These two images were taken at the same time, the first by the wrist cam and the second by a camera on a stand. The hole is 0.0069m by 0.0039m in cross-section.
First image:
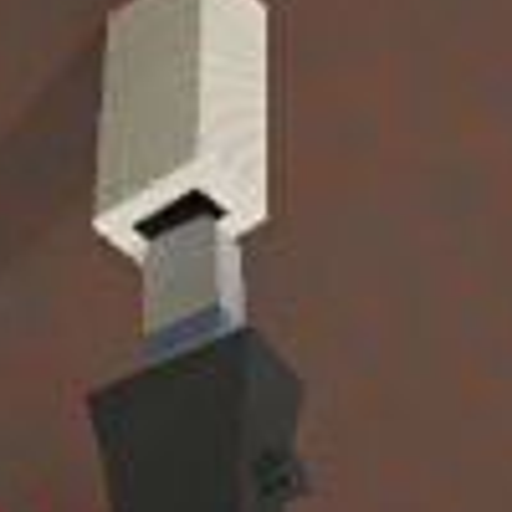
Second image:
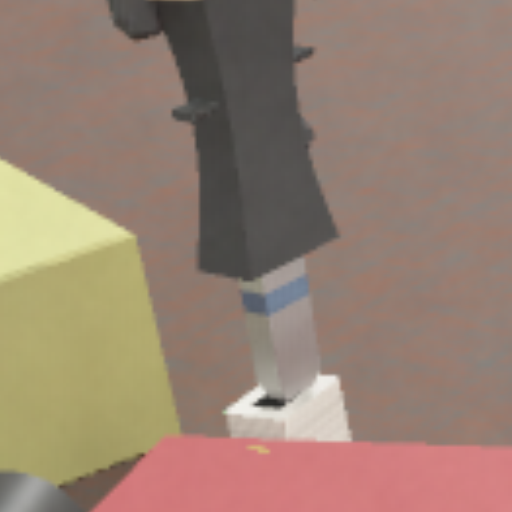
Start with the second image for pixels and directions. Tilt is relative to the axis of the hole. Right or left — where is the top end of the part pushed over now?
It is pushed over to the right.
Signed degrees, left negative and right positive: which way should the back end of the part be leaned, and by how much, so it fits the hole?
-2°
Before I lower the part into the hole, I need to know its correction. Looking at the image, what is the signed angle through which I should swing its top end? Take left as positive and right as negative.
2°
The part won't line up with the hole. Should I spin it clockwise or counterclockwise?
Spin it 9° counterclockwise.
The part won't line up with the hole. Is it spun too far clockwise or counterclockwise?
It's spun 9° too far clockwise.
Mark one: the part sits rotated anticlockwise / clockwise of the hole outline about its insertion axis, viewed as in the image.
clockwise
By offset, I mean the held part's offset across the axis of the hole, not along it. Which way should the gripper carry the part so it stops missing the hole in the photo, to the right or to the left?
It should carry it to the left.
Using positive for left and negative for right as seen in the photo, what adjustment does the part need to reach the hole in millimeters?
+1.1 mm
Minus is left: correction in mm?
-1.1 mm
